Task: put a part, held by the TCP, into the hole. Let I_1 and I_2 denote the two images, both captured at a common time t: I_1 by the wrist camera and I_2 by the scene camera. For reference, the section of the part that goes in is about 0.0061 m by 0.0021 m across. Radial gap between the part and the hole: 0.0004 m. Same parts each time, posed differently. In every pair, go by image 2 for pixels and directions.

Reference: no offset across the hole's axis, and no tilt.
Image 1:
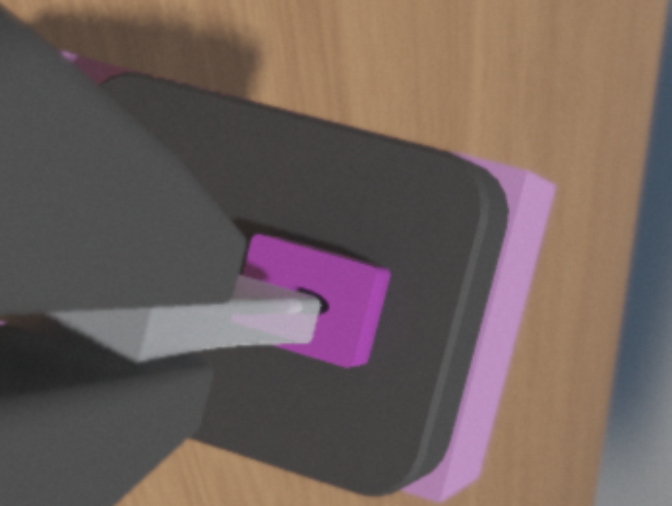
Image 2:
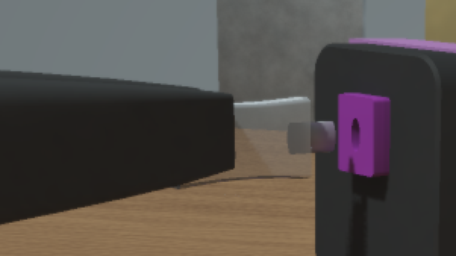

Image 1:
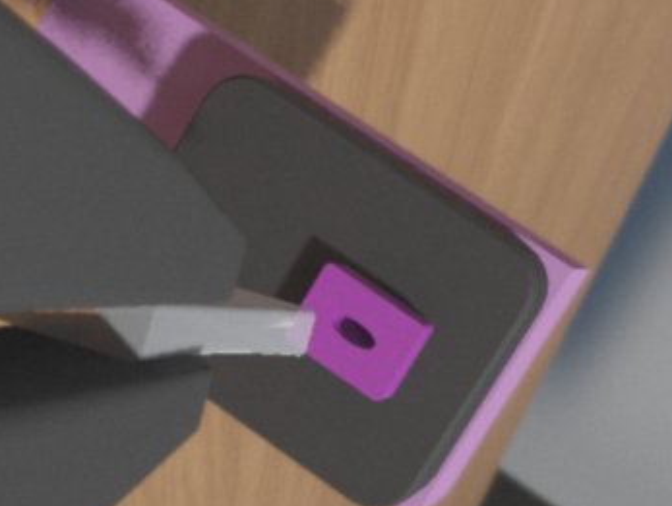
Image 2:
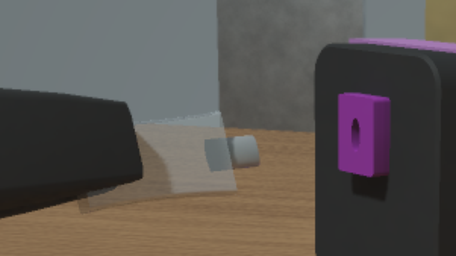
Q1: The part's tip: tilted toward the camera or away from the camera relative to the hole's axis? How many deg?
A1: toward, 3 degrees

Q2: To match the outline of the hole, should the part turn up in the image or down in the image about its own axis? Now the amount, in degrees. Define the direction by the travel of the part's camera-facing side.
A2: down, 18 degrees
